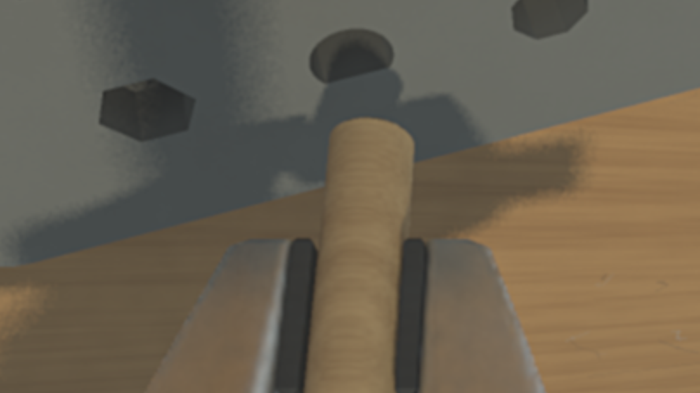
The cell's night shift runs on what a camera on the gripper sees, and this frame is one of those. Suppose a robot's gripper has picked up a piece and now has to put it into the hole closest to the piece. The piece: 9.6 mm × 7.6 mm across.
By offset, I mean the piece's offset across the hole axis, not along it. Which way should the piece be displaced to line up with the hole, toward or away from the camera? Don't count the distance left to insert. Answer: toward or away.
toward
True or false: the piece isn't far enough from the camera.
False
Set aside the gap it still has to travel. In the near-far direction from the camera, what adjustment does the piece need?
Move it nearer the camera.
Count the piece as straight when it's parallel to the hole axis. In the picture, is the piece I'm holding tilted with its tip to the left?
No
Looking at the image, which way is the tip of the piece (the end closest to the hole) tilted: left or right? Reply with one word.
right
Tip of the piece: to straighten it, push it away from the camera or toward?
Away
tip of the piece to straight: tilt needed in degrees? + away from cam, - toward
+3°
